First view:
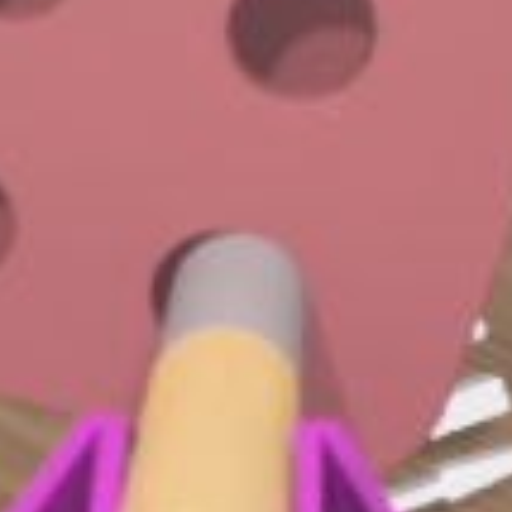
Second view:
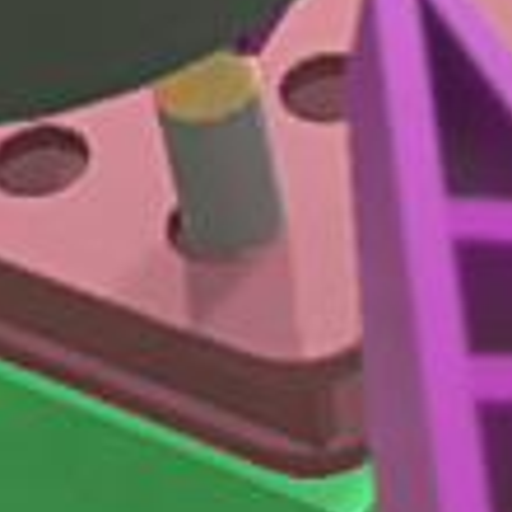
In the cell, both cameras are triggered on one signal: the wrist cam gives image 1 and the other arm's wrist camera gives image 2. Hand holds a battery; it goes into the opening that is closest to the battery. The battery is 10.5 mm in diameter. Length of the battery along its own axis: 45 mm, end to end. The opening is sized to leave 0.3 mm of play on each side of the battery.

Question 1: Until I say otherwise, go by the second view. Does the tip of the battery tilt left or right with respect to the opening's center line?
right
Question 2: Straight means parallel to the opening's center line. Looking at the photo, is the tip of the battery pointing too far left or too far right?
It's pointing too far right.
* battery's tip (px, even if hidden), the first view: (238, 293)
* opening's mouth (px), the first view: (220, 298)
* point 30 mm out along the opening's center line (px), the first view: (207, 494)
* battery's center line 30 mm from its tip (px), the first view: (210, 488)
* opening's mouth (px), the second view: (219, 224)
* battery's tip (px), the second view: (235, 219)
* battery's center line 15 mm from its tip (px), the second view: (209, 104)
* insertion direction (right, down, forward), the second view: [0.19, 0.84, 0.51]
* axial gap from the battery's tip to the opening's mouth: 0.3 mm
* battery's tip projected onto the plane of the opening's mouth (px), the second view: (235, 221)
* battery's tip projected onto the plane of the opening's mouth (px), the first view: (238, 292)
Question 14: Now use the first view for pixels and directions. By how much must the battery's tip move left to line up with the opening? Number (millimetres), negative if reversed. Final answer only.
1.4
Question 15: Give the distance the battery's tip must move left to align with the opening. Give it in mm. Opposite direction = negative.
1.4
